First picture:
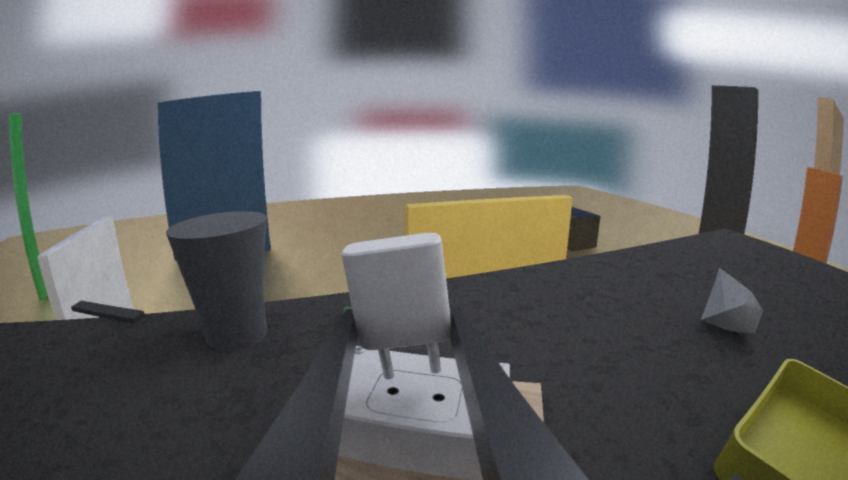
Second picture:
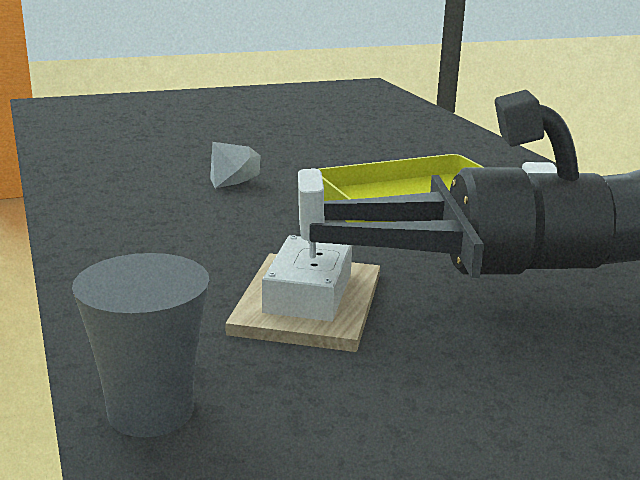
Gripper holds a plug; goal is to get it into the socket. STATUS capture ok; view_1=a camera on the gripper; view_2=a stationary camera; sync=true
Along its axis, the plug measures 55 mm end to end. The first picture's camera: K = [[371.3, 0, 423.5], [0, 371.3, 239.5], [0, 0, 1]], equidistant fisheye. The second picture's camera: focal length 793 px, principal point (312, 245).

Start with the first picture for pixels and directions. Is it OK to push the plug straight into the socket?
Not yet. Swing the plug's upper end 7° right and 3° toward the camera, pivoting on its tip. Roll it 16° clockwise, as seen from its upper end. Shift the plug 1 mm right and 4 mm toward the camera. Then guide it straight in.
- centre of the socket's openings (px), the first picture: (415, 394)
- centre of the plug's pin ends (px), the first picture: (412, 374)
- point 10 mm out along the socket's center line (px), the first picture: (415, 375)
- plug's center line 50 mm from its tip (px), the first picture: (393, 256)
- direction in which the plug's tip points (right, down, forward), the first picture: [0.13, 0.96, 0.25]
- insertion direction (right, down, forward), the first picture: [0.00, 0.96, 0.29]
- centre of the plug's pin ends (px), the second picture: (312, 250)
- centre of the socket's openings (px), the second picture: (316, 259)
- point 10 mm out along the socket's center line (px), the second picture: (317, 246)
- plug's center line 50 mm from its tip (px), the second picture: (310, 186)
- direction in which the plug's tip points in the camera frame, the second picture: [0.02, 0.85, 0.52]
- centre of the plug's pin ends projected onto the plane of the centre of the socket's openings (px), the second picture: (311, 259)
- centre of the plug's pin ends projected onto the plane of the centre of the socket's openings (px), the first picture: (412, 388)
